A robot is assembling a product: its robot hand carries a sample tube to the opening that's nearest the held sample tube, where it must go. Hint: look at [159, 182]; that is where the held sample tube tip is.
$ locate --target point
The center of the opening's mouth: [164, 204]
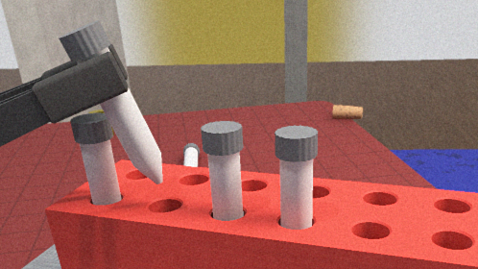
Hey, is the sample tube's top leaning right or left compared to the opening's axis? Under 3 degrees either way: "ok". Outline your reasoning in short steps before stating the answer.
Lower end at [159, 182]
50 mm back along its center line: [84, 39]
If it were straight, that would be at [136, 27]
The difference has a component of 53.8 px left
At about 3.47 px/mm, that's 53.8 / 3.47 = 15.5 mm
Its top leans asin(15.5 / 50) = 18° that way, so its lower end points right
So: left
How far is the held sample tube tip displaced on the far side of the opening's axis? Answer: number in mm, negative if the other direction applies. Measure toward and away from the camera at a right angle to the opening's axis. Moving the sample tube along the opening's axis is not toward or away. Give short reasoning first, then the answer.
Lower end at [159, 182], opening at [164, 204]
Gap along the axis ≈ 8.3 mm
Pushed straight in, it lands at [162, 204]
Its miss has a component of 0.6 px away from the camera
Scale that way ≈ 1.18 px/mm
Offset = 0.6 / 1.18 = 0.5 mm
So: 0.5
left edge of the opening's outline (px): [148, 206]
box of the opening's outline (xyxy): [148, 197, 181, 211]
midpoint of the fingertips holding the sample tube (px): [119, 65]
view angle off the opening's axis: 65 degrees
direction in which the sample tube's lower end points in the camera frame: [0.34, 0.79, 0.52]
